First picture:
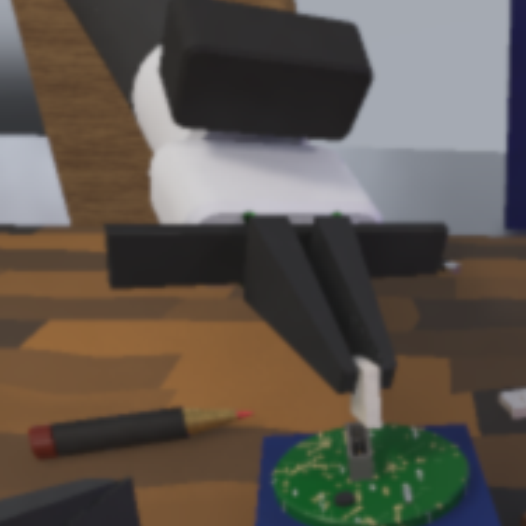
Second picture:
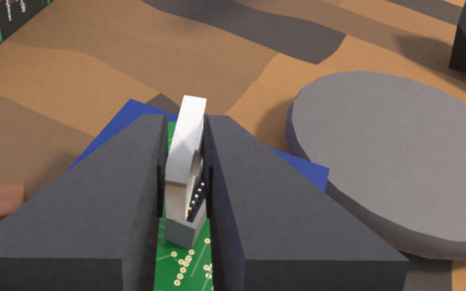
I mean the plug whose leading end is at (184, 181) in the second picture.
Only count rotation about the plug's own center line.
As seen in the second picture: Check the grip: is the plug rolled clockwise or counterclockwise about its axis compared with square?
clockwise
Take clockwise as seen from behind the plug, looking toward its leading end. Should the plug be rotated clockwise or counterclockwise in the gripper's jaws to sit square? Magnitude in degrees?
counterclockwise, 11 deg
